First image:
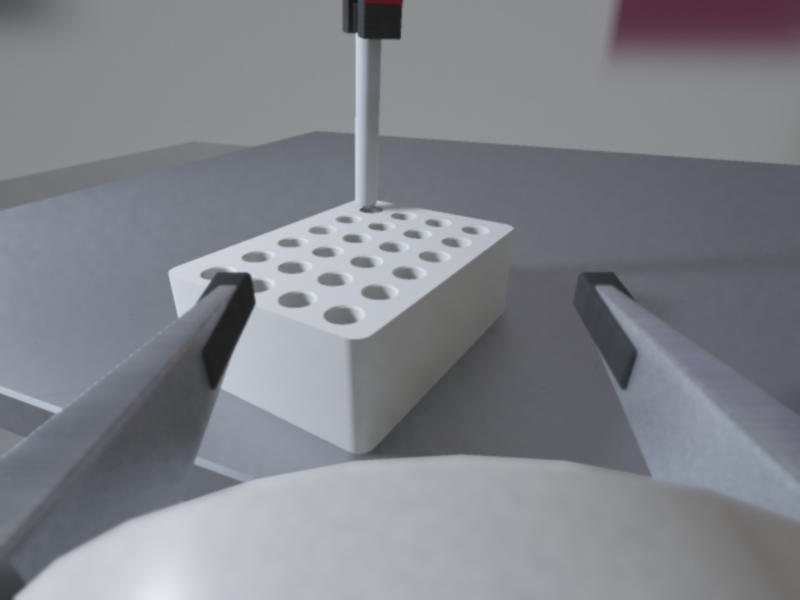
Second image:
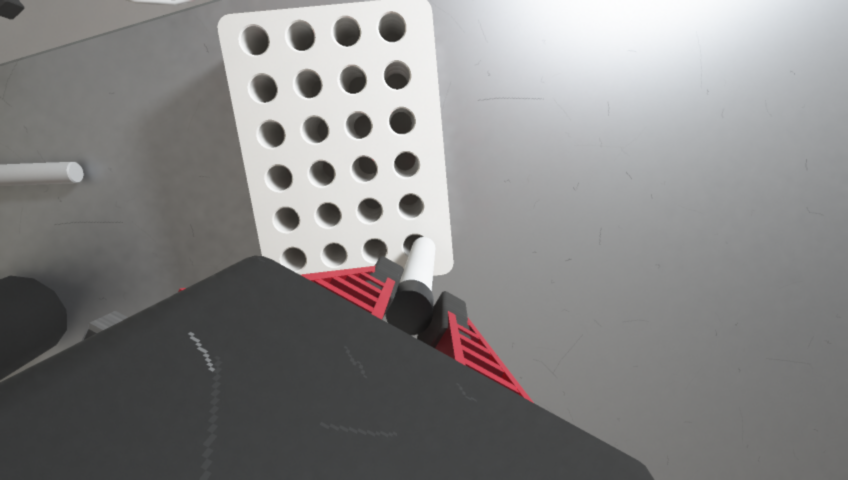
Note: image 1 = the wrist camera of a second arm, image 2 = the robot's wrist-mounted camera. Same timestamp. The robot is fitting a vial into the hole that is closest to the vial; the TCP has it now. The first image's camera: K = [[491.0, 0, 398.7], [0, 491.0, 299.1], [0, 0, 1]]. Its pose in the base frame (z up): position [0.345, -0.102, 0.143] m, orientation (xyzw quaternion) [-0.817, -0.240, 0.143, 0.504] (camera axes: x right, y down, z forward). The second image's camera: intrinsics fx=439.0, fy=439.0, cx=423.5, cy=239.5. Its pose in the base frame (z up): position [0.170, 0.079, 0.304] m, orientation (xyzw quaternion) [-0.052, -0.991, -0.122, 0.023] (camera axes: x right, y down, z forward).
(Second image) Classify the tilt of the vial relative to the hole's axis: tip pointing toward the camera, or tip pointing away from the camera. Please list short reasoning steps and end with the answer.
Tip at (423, 248)
50 mm back along its center line: (418, 269)
If it were straight, that would be at (429, 275)
The difference has a component of 7.5 px toward the camera
At about 2.01 px/mm, that's 7.5 / 2.01 = 3.7 mm
Its tail end leans asin(3.7 / 50) = 4° that way, so its tip points away from the camera
Final answer: away

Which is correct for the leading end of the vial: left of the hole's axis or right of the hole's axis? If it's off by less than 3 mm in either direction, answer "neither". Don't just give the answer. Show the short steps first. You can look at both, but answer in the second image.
Tip at (423, 248), hole at (414, 246)
Gap along the axis ≈ 3.2 mm
Pushed straight in, it lands at (423, 246)
Its miss has a component of 8.3 px right
Scale that way ≈ 1.69 px/mm
Offset = 8.3 / 1.69 = 4.9 mm
Final answer: right

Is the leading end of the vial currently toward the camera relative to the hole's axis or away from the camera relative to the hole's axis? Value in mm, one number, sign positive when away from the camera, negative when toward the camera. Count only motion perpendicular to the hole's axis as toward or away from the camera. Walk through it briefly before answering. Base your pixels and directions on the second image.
The second image: tip at (423, 248), hole at (414, 246)
The first image: tip at (366, 203), hole at (371, 209)
Let g be the gap along the axis, d the offset away from the second image's camera, and s the offset to the right in the second image
s ≈ 4.9 mm
In the second image it looks 1.9 mm out along the axis: 0.26 g + 0.97 d - 0.04 s = 1.9
In the first image it looks 4.1 mm out along the axis: 0.96 g + 0.24 d + 0.15 s = 4.1
Solving: g = 3.2 mm, d = 1.3 mm
Final answer: 1.3

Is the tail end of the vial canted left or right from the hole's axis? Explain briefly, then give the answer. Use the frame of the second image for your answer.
Tip at (423, 248)
50 mm back along its center line: (418, 269)
If it were straight, that would be at (429, 275)
The difference has a component of 9.7 px left
At about 2.11 px/mm, that's 9.7 / 2.11 = 4.6 mm
Its tail end leans asin(4.6 / 50) = 5° that way, so its tip points right
Final answer: left

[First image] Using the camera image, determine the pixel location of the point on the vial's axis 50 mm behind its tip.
(367, 122)

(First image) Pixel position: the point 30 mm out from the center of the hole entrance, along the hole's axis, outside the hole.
(370, 161)

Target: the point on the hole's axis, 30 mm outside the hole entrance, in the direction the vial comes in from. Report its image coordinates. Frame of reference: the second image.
(417, 260)

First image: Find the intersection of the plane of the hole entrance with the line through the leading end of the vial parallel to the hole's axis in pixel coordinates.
(366, 208)
